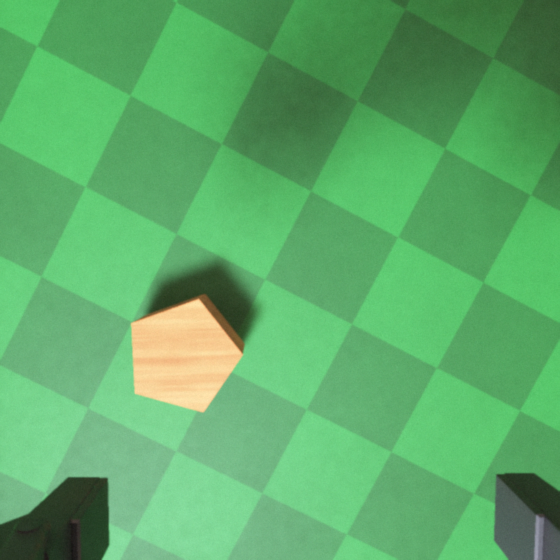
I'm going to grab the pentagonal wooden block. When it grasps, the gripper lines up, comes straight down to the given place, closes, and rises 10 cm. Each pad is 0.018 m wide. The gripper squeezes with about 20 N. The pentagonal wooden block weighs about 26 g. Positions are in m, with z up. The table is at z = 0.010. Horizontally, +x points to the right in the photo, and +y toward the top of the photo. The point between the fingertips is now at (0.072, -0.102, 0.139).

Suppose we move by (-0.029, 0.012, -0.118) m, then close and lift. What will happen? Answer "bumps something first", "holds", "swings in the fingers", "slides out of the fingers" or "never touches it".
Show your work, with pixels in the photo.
Open fingertips: (121, 359) and (328, 359)
Their height above the table: 0.010 m
Way in: clear.
The fingers overlap it by 0.014 m from their tips.
Width at the pads: 0.048 m
Once gripped, the pads press on it head-on.
Weight: about 26 g
Center of mass: (186, 351), 0.005 m horizontally from the middle of where it's gripped
The pads can hold that.
Answer: holds
